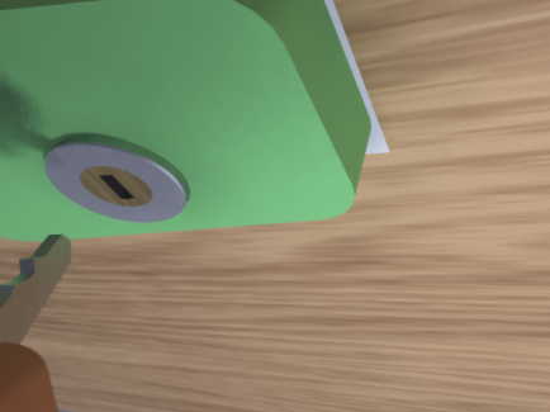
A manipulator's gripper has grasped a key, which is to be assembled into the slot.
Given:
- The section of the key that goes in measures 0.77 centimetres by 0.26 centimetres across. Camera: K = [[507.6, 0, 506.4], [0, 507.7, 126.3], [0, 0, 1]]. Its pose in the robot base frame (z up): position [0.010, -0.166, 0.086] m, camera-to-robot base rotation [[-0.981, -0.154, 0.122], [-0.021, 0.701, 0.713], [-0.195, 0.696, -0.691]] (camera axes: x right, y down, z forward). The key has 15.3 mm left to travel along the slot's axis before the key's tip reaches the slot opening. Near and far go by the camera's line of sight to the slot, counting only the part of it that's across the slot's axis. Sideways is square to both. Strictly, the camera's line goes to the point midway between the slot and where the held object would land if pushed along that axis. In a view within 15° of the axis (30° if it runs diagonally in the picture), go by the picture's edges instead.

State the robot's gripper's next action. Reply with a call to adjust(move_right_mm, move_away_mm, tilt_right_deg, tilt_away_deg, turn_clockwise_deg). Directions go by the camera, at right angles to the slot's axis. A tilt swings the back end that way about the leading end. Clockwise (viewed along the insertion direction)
adjust(3.1, 2.2, -2, -1, -3)

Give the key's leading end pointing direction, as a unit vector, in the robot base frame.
[0.23, -0.02, -0.97]

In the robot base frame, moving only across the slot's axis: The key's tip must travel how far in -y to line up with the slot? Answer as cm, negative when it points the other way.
-0.37

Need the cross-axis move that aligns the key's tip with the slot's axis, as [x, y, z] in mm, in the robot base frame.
[-0.8, 3.7, -0.1]
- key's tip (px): [59, 237]
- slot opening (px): [117, 187]
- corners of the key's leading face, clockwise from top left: [48, 234], [62, 234], [70, 240], [57, 241]
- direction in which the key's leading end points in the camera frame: [-0.03, -0.72, 0.69]
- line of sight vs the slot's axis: 59°
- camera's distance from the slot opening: 13.9 cm
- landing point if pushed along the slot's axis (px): [104, 175]
